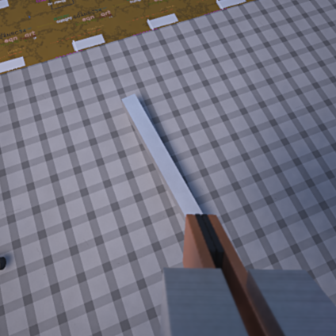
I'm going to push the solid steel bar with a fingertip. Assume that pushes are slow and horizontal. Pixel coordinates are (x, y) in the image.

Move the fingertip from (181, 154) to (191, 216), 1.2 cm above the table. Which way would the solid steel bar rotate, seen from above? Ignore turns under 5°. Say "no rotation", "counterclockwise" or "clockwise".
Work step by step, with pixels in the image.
In the image, it goes mostly down.
The center of mass is at (165, 166).
The push's line passes right of the center of mass.
Pushing down, right of the center of mass, turns it clockwise.
Answer: clockwise
